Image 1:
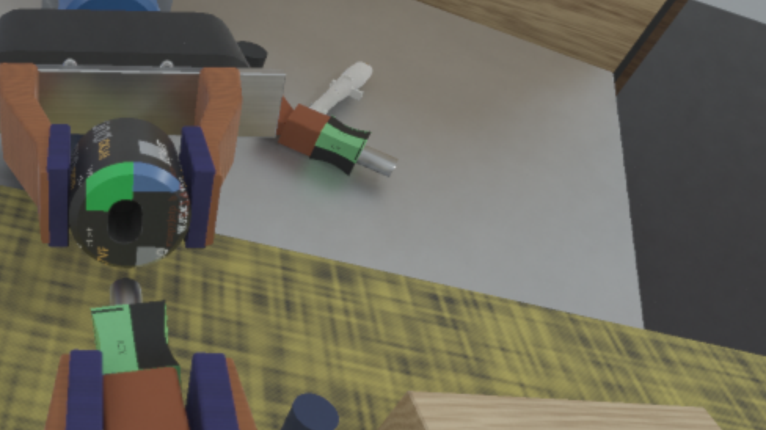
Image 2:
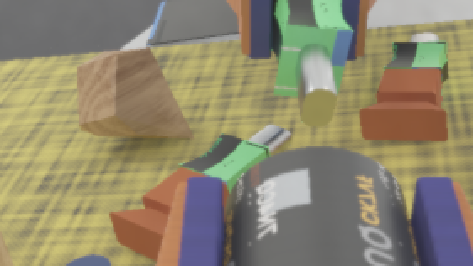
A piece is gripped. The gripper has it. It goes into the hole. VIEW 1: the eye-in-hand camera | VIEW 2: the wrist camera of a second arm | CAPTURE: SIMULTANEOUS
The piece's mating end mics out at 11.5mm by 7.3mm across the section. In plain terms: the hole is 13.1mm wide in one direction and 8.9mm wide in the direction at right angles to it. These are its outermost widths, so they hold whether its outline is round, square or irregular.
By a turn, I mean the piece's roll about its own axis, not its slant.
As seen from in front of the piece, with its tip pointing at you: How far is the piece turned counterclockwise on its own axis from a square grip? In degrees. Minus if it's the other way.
-7.6
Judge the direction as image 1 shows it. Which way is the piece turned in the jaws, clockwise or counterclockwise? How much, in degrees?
Counterclockwise, 7.6 deg
